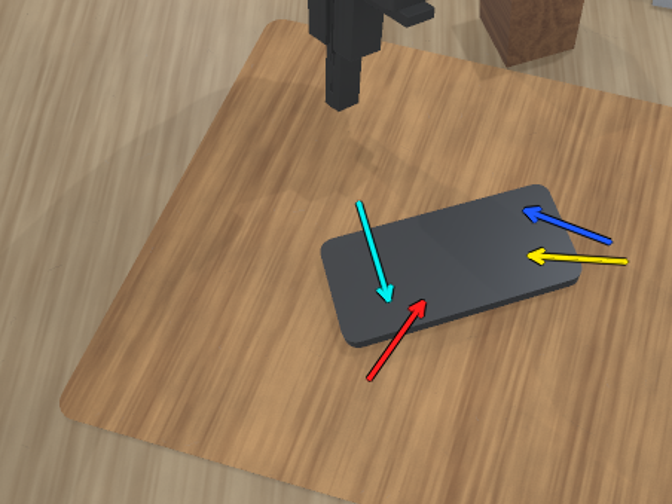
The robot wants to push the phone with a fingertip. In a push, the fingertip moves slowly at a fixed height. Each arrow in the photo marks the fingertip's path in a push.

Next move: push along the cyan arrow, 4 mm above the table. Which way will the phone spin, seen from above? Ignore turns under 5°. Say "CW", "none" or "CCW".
CCW
